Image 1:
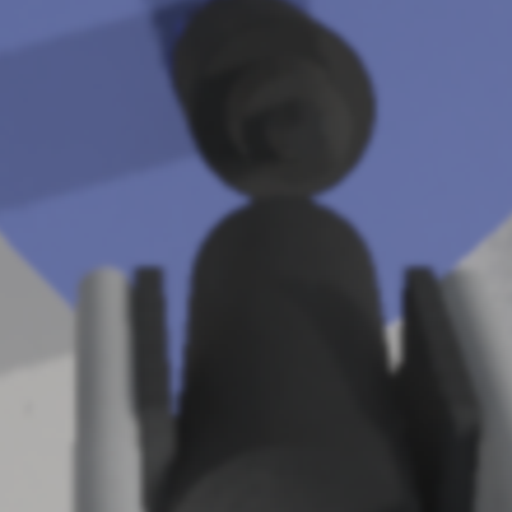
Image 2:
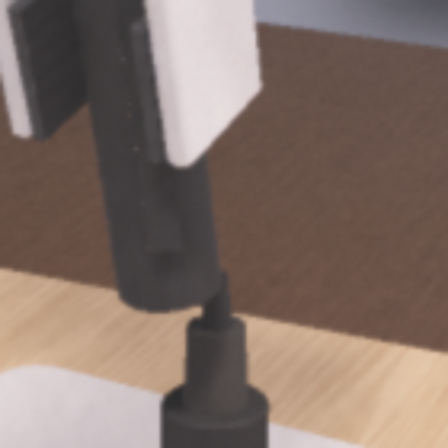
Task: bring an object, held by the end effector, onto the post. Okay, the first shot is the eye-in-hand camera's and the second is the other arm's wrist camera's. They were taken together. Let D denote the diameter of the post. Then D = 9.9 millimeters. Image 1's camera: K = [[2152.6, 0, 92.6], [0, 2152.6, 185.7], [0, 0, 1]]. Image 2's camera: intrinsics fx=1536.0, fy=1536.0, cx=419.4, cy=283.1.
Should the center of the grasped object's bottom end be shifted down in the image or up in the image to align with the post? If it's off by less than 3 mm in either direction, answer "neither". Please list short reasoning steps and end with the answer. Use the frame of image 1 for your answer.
Leading end at (283, 284), post at (306, 141)
Gap along the axis ≈ 1.1 mm
Pushed straight on, it lands at (282, 282)
Its miss has a component of 140.2 px down in the image
Scale that way ≈ 12.78 px/mm
Offset = 140.2 / 12.78 = 11.0 mm
=> up
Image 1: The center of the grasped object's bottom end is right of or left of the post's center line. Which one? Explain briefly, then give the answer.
Leading end at (283, 284), post at (306, 141)
Gap along the axis ≈ 1.1 mm
Pushed straight on, it lands at (282, 282)
Its miss has a component of 22.5 px left
Scale that way ≈ 12.94 px/mm
Offset = 22.5 / 12.94 = 1.7 mm
=> left
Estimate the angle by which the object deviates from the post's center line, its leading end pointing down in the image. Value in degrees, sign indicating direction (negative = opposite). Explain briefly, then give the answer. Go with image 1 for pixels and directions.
Leading end at (283, 284)
30 mm back along its center line: (288, 431)
If it were straight, that would be at (324, 375)
The difference has a component of 56.8 px down in the image
At about 15.35 px/mm, that's 56.8 / 15.35 = 3.7 mm
Its rear end leans asin(3.7 / 30) = 7° that way, so its leading end points up in the image
=> -7
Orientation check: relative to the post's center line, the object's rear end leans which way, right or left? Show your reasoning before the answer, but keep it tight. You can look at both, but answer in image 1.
Leading end at (283, 284)
30 mm back along its center line: (288, 431)
If it were straight, that would be at (324, 375)
The difference has a component of 34.6 px left
At about 15.75 px/mm, that's 34.6 / 15.75 = 2.2 mm
Its rear end leans asin(2.2 / 30) = 4° that way, so its leading end points right
=> left
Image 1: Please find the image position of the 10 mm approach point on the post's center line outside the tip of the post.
(319, 159)
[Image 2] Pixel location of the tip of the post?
(217, 273)
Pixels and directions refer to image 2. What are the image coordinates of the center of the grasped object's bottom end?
(170, 289)
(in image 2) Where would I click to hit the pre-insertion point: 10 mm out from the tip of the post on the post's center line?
(218, 209)
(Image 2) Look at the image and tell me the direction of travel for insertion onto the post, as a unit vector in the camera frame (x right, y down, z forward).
[-0.06, 0.92, 0.38]
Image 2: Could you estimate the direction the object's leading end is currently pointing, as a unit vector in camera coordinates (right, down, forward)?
[0.05, 0.88, 0.46]
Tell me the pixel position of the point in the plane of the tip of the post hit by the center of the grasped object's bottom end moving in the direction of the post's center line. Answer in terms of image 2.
(170, 296)
